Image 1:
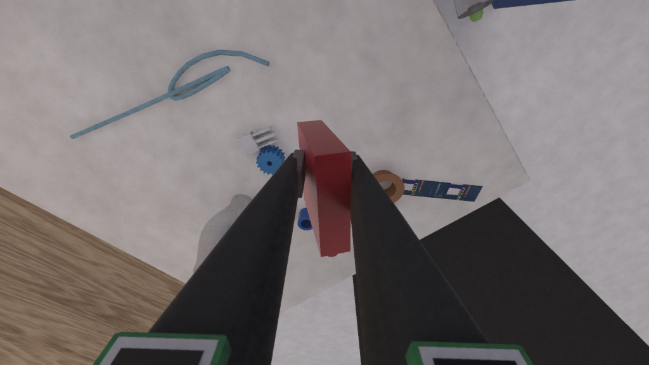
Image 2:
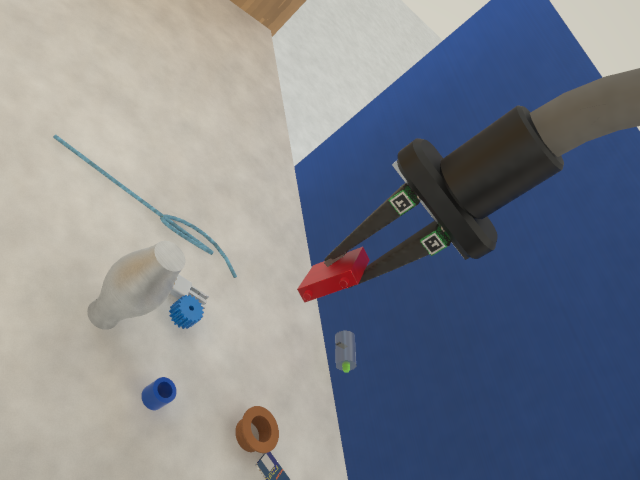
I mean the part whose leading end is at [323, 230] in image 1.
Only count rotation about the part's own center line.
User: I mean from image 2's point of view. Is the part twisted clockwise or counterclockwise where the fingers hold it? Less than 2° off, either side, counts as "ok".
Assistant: clockwise
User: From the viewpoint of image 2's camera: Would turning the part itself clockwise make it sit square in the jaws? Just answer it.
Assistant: no
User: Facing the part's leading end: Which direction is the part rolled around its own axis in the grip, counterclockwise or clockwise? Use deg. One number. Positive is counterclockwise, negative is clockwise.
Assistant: -13
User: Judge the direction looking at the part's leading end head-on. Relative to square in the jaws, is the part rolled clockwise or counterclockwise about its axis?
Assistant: clockwise
